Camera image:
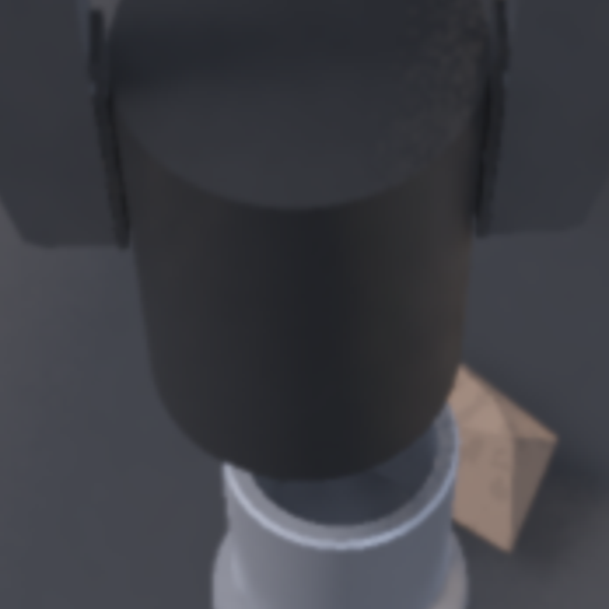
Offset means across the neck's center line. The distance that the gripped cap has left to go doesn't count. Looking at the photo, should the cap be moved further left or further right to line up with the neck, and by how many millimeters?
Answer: Further right, 2.6 mm

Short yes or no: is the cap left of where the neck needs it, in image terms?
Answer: Yes

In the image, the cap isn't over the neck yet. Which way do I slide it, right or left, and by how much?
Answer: Right, 2.6 mm

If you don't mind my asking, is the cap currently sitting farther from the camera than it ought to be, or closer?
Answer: farther
